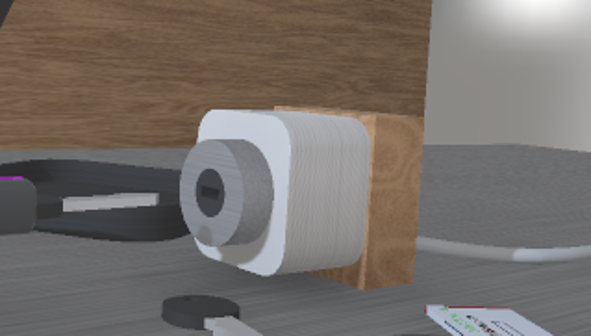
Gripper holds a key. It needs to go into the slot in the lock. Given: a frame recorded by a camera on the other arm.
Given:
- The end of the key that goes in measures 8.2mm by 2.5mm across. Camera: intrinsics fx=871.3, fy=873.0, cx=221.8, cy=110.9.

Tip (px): x=156, y=198
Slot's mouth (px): x=209, y=192
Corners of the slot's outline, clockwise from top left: x=201, y=185, x=219, y=189, x=218, y=200, x=200, y=196
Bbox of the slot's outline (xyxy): [200, 185, 219, 200]
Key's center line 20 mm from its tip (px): x=92, y=202
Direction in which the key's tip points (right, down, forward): [0.79, 0.01, 0.61]
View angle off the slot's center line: 53°
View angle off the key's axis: 57°
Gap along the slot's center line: 18.5 mm
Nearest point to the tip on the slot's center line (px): x=156, y=195
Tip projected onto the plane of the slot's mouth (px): x=209, y=195
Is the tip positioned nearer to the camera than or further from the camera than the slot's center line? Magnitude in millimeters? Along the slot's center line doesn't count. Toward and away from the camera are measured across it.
0.1 mm further
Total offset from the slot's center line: 0.8 mm
